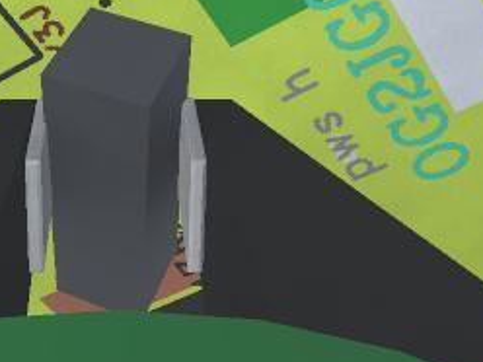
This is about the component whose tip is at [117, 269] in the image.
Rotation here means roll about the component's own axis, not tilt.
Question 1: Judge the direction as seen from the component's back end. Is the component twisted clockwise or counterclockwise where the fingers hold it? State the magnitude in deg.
24° clockwise

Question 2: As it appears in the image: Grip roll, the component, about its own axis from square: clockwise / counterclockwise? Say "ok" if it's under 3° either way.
clockwise

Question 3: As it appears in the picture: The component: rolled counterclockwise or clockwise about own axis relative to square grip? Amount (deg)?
24° clockwise

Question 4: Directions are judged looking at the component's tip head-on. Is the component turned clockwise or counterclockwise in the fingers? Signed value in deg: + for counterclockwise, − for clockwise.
24
